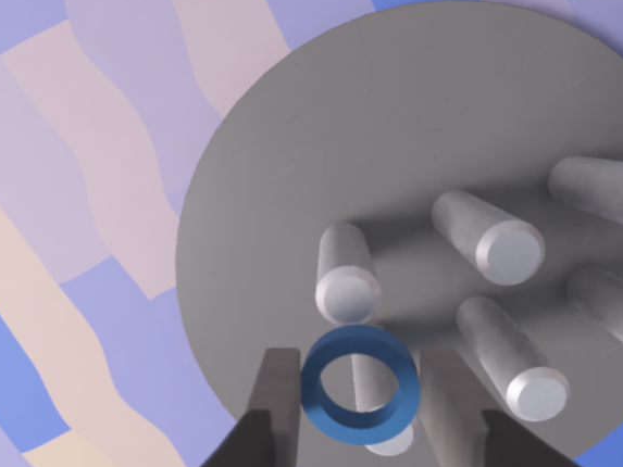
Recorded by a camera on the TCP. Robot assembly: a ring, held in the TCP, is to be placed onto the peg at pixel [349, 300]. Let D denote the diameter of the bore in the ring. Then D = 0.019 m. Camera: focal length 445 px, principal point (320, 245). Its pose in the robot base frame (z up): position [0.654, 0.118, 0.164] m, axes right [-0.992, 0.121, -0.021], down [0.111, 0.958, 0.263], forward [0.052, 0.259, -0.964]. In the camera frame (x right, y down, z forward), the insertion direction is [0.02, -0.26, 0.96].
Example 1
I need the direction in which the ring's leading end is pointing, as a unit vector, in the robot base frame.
[-0.11, 0.05, -0.99]

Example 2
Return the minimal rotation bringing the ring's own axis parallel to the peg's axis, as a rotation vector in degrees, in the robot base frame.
[-3, -6, 0]

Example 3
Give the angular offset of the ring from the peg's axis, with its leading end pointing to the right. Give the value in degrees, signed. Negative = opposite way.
6

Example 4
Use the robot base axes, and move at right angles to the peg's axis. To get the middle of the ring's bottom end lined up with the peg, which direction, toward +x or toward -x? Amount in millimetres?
+x, 0.5 mm

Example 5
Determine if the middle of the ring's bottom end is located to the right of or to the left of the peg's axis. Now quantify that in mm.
right, 0.5 mm

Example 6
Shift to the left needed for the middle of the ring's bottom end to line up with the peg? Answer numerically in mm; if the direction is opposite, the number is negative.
0.5

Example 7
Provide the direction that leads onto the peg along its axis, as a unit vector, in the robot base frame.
[0.00, 0.00, -1.00]

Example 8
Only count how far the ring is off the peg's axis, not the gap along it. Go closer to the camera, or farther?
Closer.

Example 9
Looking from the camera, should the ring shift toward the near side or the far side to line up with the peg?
Near side

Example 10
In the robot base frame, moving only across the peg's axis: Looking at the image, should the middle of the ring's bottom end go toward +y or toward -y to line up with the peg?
-y

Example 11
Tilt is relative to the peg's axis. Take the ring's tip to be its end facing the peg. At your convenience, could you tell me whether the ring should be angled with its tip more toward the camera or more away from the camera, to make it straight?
Toward

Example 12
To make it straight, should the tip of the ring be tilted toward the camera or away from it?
The tip should be tilted 3° toward the camera.
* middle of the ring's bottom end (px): (359, 377)
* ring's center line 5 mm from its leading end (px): (358, 388)
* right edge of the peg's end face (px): (374, 297)
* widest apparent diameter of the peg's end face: 51 px
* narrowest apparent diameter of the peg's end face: 47 px
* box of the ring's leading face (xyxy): [303, 323, 417, 427]
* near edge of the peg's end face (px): (346, 276)
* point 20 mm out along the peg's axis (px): (352, 337)
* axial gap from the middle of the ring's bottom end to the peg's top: 7.6 mm
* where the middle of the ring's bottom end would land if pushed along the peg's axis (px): (357, 360)
